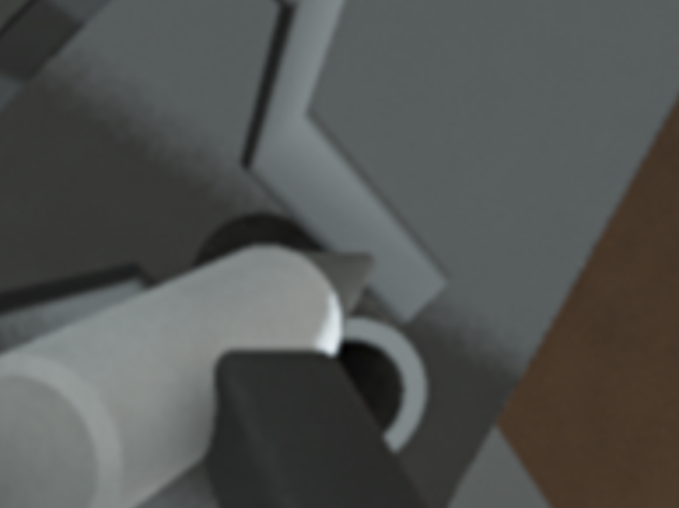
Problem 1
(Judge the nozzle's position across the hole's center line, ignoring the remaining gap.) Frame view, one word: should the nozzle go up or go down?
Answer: down
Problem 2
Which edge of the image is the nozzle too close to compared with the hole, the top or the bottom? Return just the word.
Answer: top
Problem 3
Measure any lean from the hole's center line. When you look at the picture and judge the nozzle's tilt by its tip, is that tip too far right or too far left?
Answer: The tip is too far right.
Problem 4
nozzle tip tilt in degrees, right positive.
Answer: 33.1
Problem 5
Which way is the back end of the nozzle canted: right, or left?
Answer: It's canted left.
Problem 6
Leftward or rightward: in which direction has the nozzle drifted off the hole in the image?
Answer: Rightward
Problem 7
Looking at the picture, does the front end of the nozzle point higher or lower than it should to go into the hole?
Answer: lower
